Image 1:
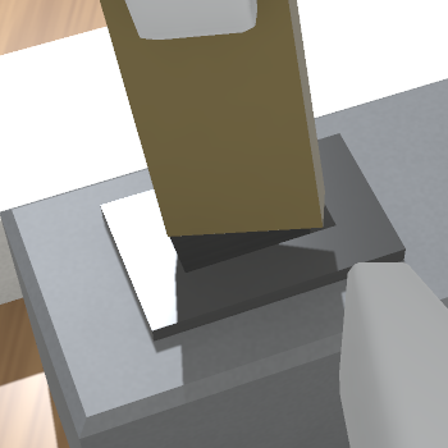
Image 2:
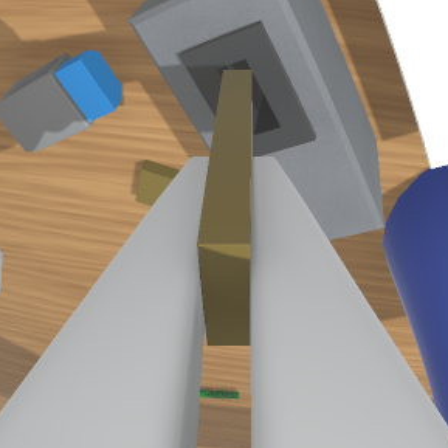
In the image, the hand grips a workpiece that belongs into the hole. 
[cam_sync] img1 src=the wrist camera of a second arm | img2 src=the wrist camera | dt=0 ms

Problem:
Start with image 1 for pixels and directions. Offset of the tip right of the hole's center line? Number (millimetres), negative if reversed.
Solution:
-0.5

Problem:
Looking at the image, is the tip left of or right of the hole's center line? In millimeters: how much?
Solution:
Left, 0.5 mm

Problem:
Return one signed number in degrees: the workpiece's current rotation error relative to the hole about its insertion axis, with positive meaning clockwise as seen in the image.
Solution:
25

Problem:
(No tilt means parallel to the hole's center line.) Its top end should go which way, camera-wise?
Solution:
Toward the camera.

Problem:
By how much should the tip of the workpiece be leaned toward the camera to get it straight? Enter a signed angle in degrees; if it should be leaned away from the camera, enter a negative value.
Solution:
-8°

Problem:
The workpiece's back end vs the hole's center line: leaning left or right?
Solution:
Left

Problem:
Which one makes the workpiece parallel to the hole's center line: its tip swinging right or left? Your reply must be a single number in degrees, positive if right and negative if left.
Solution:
-8

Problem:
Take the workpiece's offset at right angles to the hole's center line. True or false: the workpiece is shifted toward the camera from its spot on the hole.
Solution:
True

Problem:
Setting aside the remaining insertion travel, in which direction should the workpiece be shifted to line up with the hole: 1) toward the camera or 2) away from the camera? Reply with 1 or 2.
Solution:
2
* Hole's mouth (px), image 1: (250,226)
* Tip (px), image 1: (246,215)
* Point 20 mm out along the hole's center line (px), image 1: (250,115)
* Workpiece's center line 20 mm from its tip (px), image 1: (217,81)
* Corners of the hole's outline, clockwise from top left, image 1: (165,228), (313,182), (336,225), (185,273)
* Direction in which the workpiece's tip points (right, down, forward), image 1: [0.17, 0.64, 0.75]
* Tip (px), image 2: (238,108)
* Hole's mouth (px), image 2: (249,99)
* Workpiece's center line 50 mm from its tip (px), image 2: (228,254)
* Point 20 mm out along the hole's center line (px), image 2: (236,151)
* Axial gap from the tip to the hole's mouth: 4.8 mm
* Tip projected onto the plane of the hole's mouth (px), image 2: (241,97)
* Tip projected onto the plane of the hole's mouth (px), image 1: (246,239)

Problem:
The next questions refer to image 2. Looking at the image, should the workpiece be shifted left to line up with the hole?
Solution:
No

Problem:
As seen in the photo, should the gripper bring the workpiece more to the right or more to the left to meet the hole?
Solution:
It should bring it more to the right.
